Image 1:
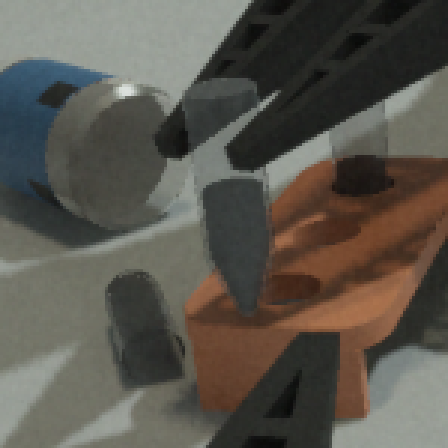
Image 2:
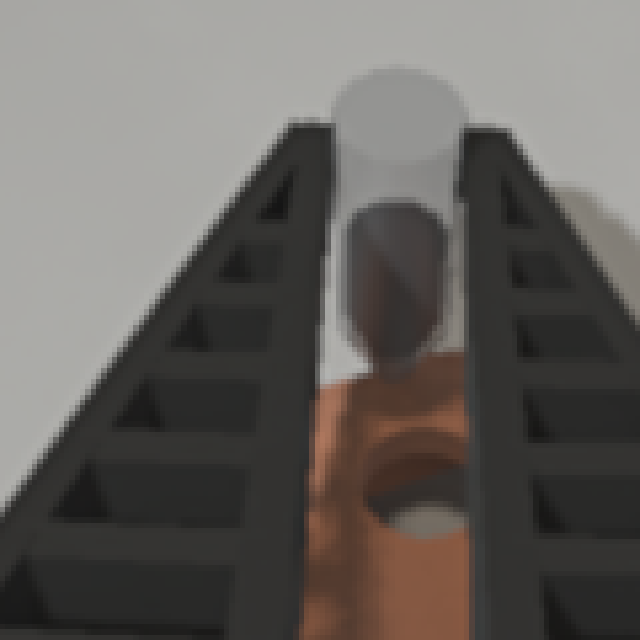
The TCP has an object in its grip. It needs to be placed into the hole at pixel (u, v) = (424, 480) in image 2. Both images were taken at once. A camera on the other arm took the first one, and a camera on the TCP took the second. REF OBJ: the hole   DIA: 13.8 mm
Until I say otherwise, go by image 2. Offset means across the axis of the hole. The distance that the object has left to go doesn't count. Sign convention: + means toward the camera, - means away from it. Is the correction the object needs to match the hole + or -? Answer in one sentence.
The correction is +.
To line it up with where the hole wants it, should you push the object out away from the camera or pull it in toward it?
Pull in
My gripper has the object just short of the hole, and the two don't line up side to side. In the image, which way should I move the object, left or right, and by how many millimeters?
Right, 4 mm
